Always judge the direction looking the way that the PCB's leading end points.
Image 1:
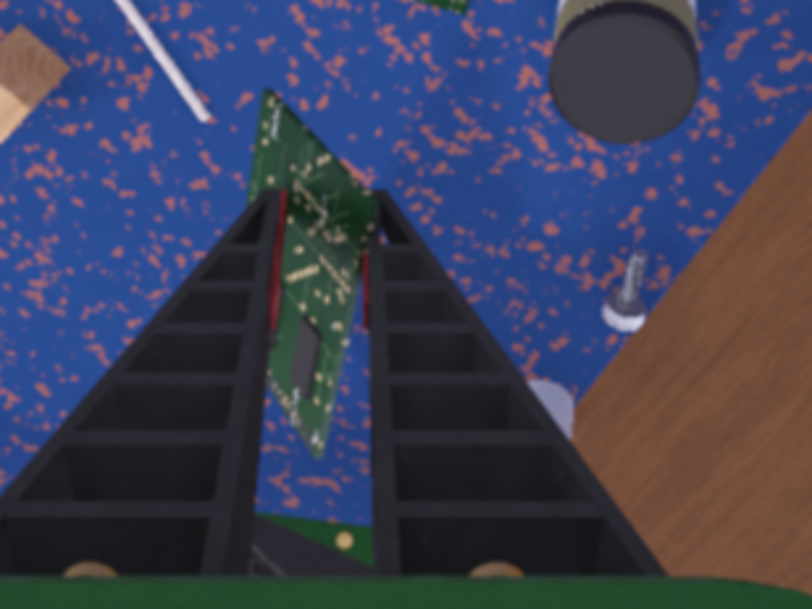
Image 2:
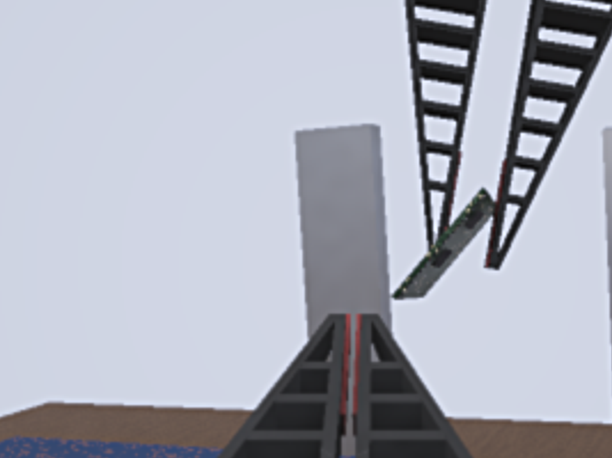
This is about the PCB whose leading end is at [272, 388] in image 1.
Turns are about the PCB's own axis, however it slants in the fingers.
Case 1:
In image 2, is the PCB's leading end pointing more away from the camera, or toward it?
Toward
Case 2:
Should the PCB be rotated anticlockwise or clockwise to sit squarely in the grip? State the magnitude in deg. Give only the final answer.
Clockwise, 30°
